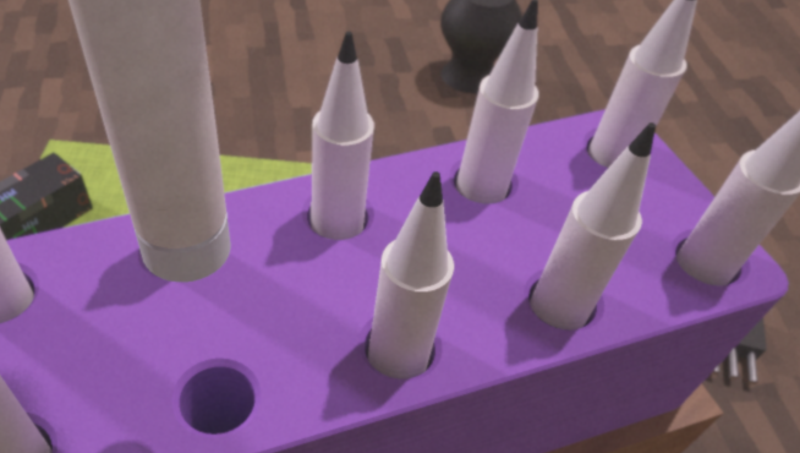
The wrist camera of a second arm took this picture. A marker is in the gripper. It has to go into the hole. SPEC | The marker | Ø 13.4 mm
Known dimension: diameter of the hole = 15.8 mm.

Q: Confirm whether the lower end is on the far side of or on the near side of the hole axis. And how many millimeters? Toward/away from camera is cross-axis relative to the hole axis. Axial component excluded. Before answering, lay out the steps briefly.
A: Lower end at (187, 251), hole at (216, 396)
Gap along the axis ≈ 46.3 mm
Pushed straight in, it lands at (216, 395)
Its miss has a component of 0.7 px to the far side
Scale that way ≈ 4.27 px/mm
Offset = 0.7 / 4.27 = 0.2 mm
=> far side, 0.2 mm
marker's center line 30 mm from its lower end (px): (154, 90)
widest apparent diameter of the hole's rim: 77 px
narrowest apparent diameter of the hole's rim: 67 px
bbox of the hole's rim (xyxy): [178, 363, 254, 431]
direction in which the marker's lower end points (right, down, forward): [-0.03, 0.61, 0.79]
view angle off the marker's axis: 41°
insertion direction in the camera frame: [-0.03, 0.61, 0.79]
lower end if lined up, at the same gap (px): (187, 252)
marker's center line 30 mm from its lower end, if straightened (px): (154, 90)
